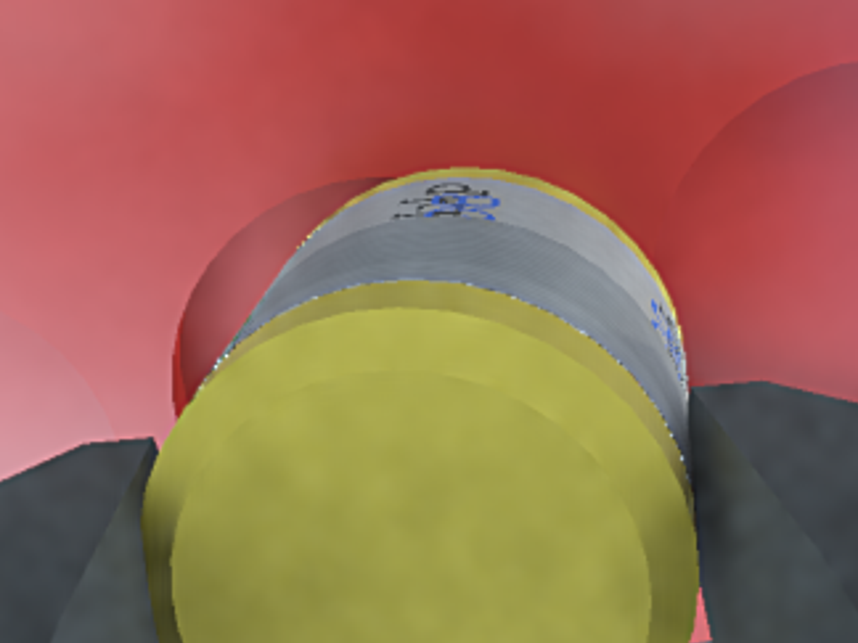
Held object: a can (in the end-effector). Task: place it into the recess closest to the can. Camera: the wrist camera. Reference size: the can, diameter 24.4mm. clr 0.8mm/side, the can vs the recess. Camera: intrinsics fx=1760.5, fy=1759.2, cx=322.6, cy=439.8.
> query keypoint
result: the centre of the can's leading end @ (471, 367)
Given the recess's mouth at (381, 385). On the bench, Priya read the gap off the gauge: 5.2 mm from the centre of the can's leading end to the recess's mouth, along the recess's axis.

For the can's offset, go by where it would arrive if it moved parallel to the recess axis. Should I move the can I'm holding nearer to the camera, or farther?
I should move it farther.
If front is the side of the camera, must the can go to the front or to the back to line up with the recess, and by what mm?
To the back, 2.3 mm.
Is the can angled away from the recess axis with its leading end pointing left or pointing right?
Right
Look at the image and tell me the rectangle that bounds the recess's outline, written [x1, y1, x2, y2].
[173, 178, 592, 575]
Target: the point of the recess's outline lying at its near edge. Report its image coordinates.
(357, 178)
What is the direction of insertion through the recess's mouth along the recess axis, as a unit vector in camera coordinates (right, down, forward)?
[0.02, -0.35, 0.94]
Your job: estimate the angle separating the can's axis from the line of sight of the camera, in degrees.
19 degrees
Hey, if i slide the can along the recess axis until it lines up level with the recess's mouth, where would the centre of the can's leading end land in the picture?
(466, 340)
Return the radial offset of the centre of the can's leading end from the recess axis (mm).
5.9 mm
